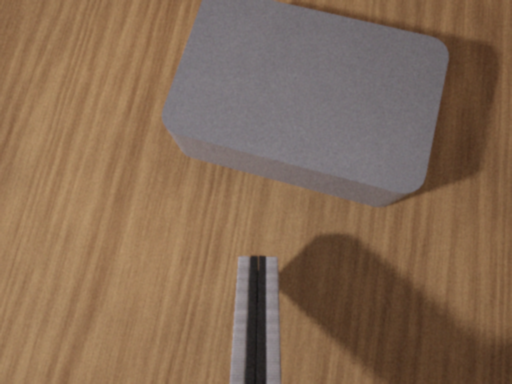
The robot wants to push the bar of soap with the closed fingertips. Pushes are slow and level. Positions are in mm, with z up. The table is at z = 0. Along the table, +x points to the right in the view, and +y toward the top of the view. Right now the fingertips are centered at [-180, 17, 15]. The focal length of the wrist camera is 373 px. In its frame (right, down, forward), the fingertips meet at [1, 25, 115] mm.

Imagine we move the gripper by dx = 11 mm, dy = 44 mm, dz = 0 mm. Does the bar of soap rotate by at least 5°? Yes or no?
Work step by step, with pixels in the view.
The push goes from [258, 272] to [291, 136].
In the view, it goes mostly up.
The center of mass is at [302, 101]. Projected to the push's height, it's at [303, 97].
The push's line passes through the center of mass.
Pushing up, through the center of mass, slides it with almost no turn.
Answer: No
